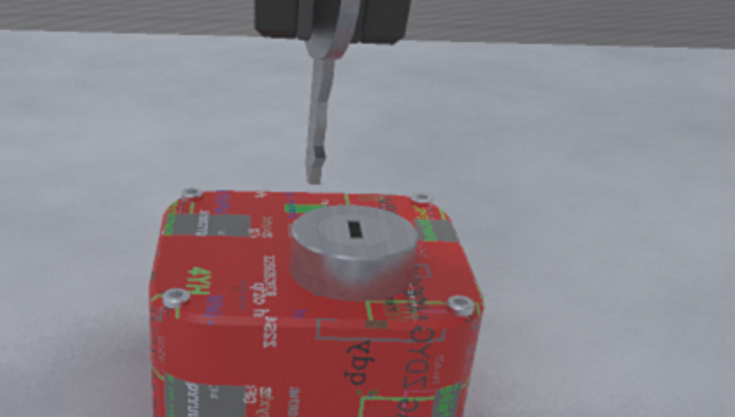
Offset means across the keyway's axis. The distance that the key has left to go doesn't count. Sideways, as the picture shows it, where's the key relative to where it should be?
Too far left
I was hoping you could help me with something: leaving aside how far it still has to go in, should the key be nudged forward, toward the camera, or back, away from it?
forward
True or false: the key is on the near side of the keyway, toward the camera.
False
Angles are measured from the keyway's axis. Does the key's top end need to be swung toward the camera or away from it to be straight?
The top end needs to be swung toward the camera.
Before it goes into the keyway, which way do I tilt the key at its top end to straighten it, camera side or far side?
Camera side
